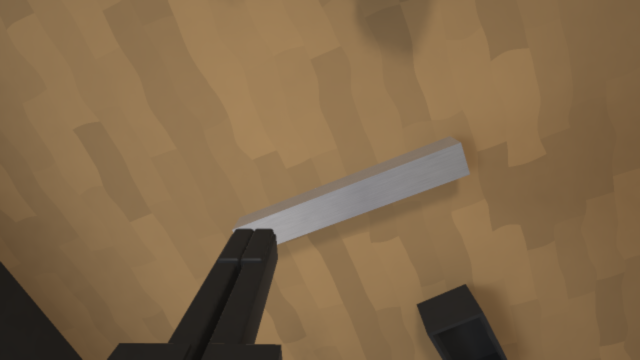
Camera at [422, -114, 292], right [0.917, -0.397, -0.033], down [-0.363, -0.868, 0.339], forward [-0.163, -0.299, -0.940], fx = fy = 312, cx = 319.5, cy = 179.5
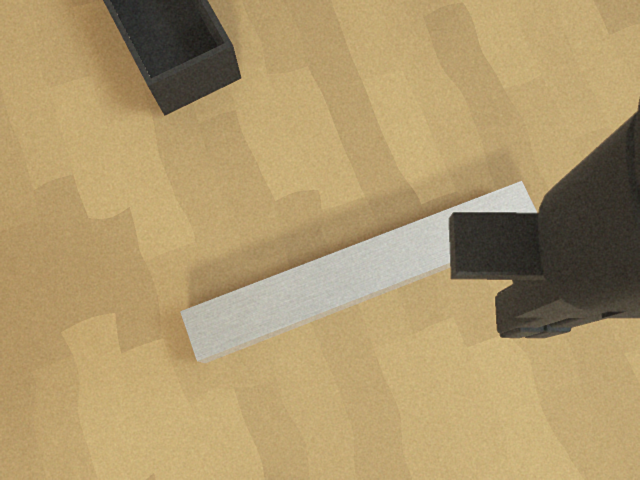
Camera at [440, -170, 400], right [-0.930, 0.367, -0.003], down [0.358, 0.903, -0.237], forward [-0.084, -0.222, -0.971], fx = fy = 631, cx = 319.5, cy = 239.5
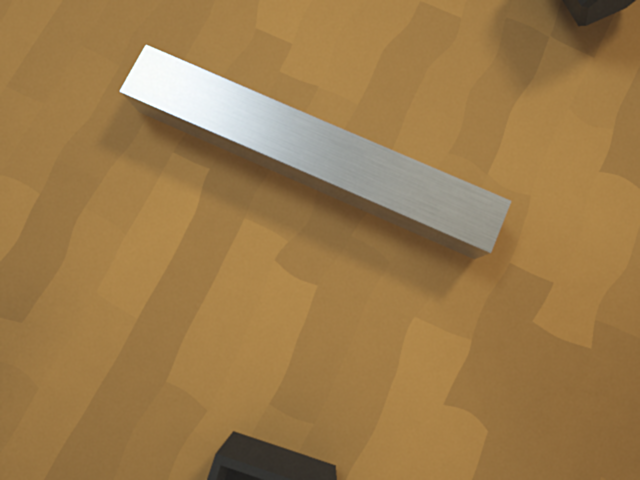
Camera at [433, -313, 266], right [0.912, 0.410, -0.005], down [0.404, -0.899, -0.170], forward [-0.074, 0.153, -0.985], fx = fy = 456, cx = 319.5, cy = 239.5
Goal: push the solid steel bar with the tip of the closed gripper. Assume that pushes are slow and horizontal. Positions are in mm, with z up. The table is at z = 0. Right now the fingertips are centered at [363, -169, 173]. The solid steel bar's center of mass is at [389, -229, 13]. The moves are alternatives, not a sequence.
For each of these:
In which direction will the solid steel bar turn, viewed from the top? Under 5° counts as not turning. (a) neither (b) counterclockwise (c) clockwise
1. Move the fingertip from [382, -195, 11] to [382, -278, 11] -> b
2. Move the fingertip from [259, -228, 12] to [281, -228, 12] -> a
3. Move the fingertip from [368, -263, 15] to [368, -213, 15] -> c
